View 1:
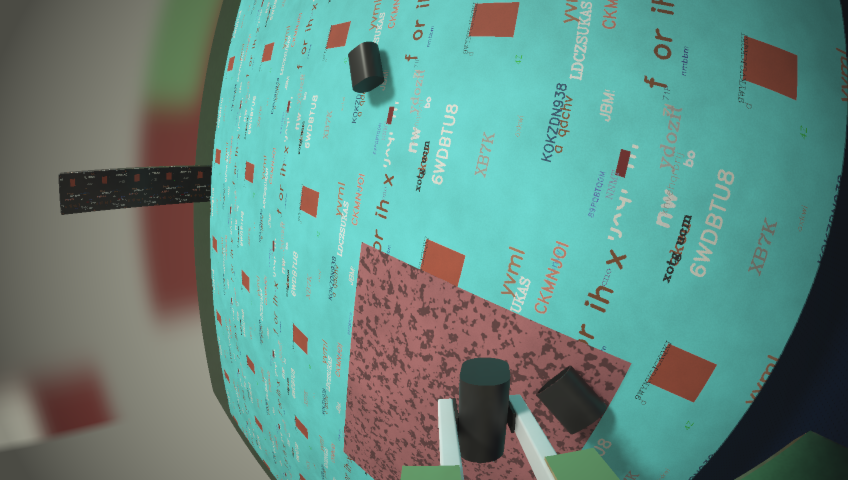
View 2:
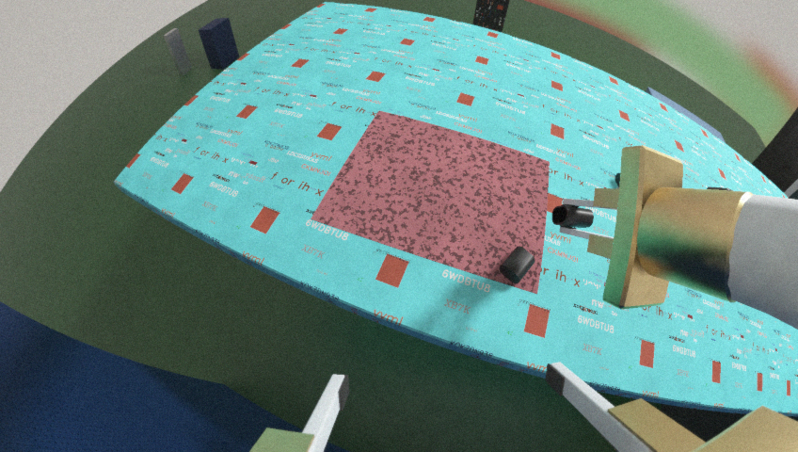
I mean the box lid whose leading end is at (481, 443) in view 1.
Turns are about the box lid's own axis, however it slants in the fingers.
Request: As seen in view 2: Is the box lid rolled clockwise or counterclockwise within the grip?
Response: counterclockwise

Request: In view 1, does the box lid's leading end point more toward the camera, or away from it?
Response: away

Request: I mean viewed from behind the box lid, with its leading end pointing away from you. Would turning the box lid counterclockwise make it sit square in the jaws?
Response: yes
